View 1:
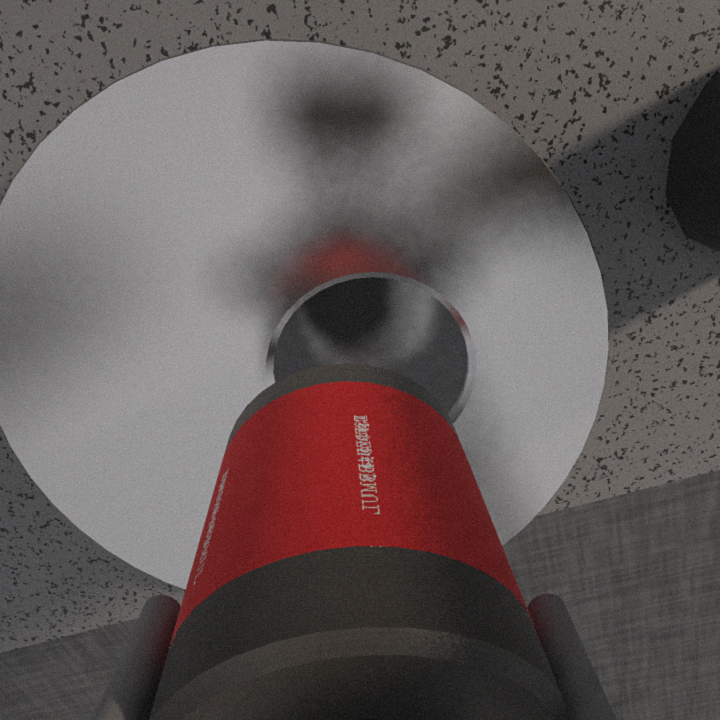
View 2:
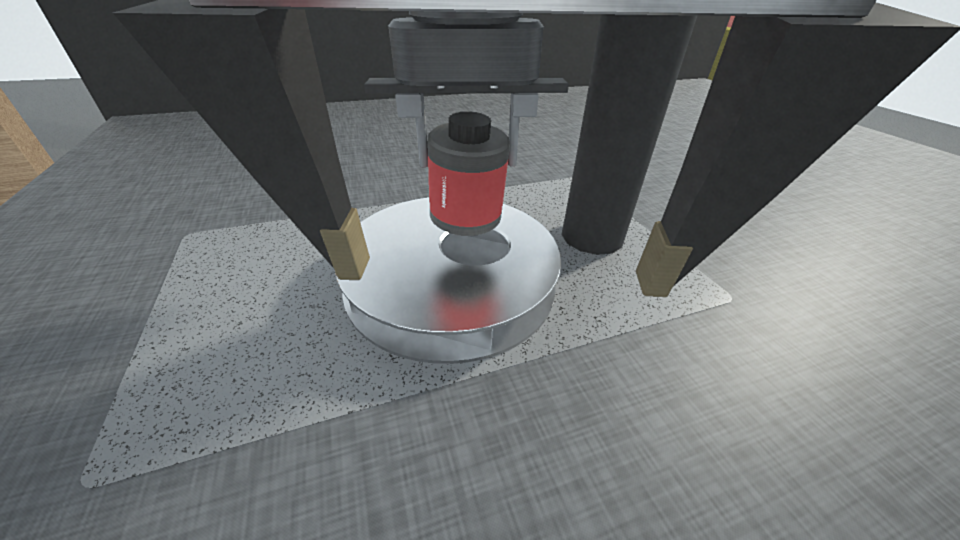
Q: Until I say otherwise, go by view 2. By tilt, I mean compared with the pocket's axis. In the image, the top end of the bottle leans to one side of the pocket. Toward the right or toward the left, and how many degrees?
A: Toward the right, 2°

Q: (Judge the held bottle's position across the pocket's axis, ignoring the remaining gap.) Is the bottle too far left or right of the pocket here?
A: left

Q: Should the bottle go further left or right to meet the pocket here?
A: right

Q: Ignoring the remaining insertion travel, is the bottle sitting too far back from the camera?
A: No.

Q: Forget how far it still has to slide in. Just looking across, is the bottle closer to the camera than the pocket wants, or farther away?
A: closer

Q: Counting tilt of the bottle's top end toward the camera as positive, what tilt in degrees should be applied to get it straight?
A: -2°
